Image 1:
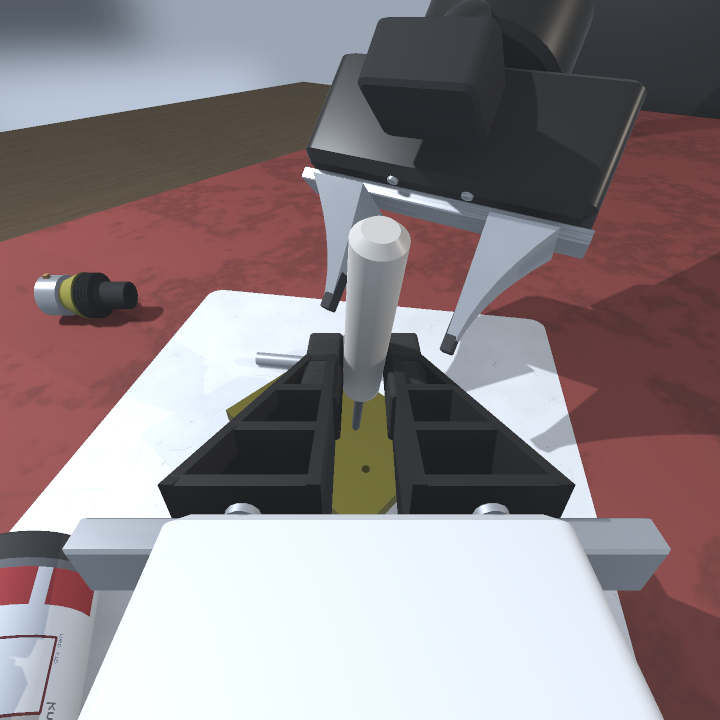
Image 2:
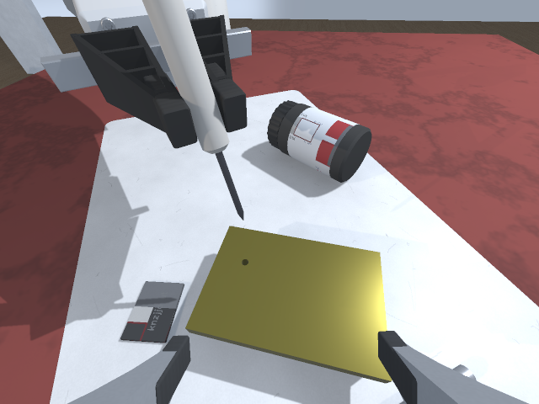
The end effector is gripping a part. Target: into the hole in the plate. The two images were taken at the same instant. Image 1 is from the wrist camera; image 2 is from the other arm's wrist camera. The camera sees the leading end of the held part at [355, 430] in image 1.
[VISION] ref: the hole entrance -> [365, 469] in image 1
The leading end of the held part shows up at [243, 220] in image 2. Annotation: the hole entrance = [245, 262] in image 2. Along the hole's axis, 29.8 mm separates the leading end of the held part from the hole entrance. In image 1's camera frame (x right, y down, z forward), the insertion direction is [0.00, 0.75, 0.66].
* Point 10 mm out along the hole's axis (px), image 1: [366, 454]
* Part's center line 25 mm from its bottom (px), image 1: [358, 401]
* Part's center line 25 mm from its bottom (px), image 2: [225, 172]
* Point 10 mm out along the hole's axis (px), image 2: [243, 252]
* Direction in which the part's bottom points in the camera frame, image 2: [0.22, 0.81, 0.54]
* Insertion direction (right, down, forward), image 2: [0.01, 0.67, 0.74]
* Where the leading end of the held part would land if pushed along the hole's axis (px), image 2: [248, 253]
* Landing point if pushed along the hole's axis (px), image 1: [355, 476]

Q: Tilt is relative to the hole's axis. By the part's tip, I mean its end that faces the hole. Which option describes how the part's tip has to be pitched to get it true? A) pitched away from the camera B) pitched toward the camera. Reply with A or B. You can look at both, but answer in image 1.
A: B

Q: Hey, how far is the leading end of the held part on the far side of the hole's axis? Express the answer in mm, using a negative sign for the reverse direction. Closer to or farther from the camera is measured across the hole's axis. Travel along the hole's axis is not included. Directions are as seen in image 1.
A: -3.6

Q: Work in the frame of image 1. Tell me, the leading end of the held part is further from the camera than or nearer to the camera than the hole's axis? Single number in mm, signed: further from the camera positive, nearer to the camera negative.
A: -3.6

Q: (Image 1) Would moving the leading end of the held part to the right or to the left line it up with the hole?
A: Right

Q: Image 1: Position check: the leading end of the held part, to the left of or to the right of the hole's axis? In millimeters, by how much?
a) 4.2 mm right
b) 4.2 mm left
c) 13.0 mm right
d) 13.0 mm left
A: b

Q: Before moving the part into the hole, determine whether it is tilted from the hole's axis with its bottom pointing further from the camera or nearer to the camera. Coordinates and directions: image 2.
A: Nearer

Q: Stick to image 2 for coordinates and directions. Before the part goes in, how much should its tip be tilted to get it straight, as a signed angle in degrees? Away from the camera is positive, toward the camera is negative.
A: +17°
